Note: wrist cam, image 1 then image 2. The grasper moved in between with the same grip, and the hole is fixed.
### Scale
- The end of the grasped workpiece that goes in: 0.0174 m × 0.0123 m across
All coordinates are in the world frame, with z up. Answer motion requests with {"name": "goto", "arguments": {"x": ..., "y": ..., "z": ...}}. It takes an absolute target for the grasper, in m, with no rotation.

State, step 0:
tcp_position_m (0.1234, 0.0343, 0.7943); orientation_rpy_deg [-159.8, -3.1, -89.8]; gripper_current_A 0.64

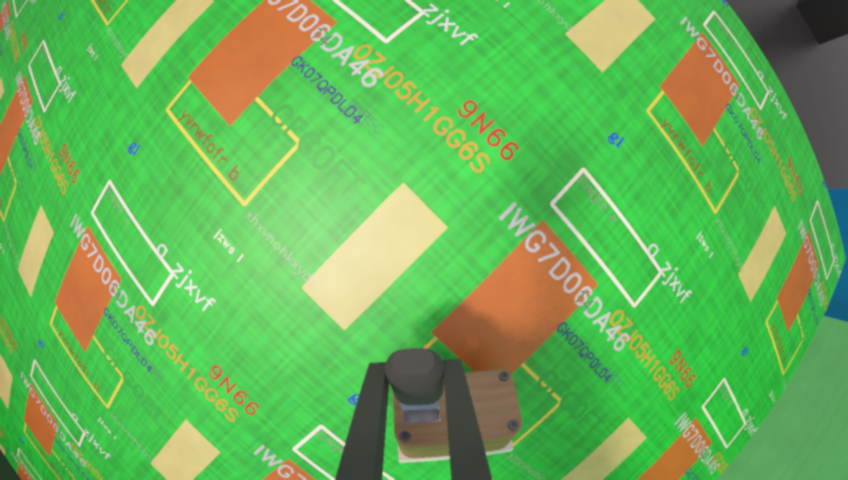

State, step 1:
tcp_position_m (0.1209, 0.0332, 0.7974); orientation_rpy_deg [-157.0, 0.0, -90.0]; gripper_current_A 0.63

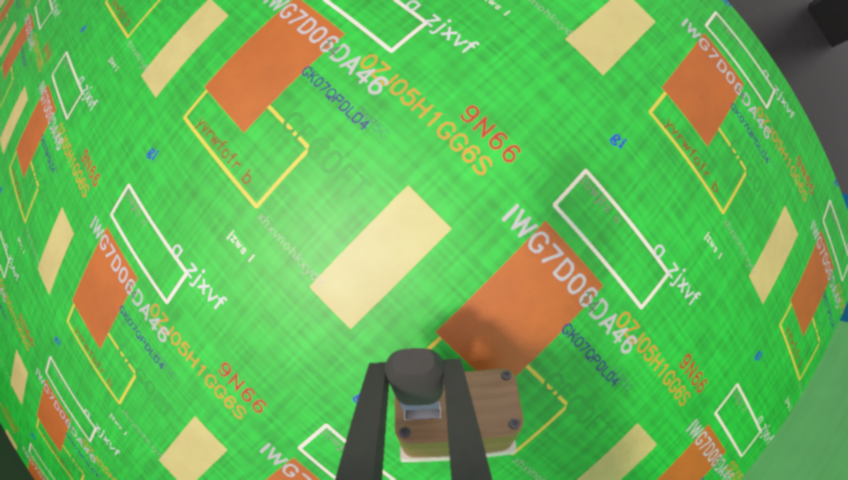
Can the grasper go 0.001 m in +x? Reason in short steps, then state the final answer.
Now at (0.1209, 0.0332, 0.7974)
Move by (0.0010, 0.0000, 0.0000)
x: 0.1209 + 0.0010 = 0.1219
y: 0.0332 + 0.0000 = 0.0332
z: 0.7974 + 0.0000 = 0.7974
Answer: {"name": "goto", "arguments": {"x": 0.1219, "y": 0.0332, "z": 0.7974}}
